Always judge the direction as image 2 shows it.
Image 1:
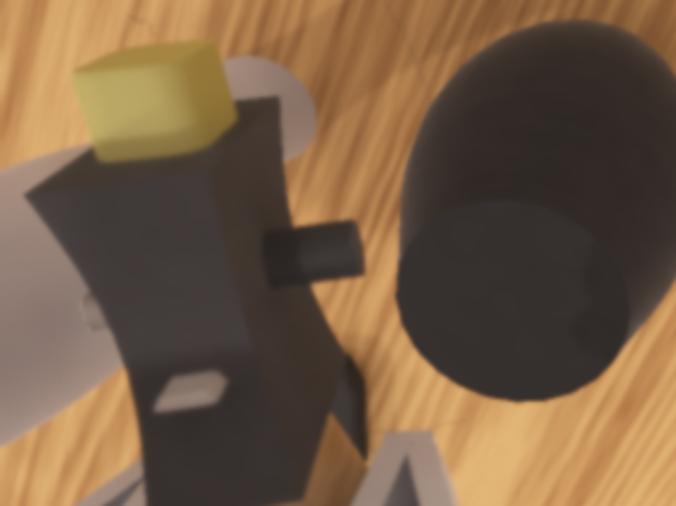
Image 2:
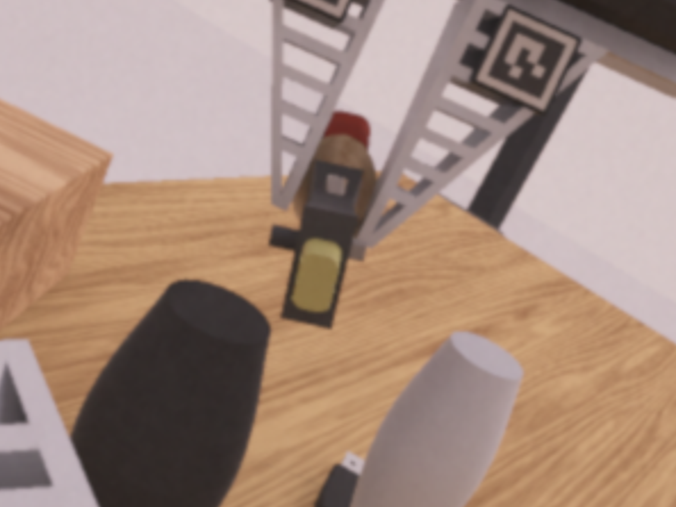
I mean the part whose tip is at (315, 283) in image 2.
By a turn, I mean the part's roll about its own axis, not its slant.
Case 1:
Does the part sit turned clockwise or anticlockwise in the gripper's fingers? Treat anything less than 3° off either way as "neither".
anticlockwise

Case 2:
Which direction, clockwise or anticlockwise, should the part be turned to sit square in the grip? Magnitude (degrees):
clockwise, 13°
